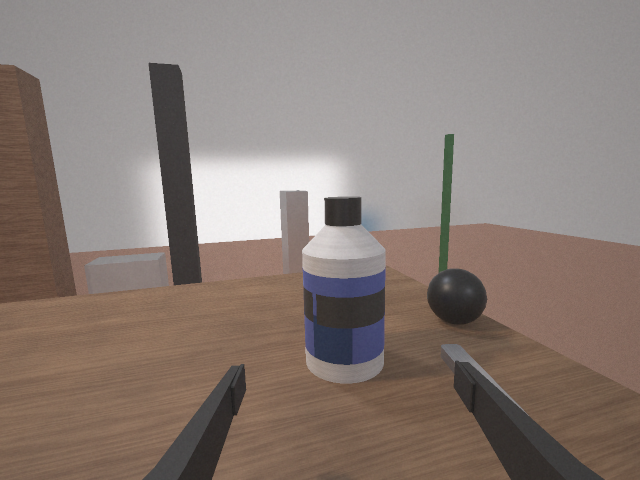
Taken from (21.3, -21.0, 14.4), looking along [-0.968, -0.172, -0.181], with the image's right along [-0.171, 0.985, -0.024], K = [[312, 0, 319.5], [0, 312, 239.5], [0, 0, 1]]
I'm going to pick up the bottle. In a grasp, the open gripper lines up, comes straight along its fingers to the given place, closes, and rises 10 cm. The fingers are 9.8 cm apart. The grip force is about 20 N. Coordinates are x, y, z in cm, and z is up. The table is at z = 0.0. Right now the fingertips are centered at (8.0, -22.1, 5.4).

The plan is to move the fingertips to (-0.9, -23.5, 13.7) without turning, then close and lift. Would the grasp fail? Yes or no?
Yes
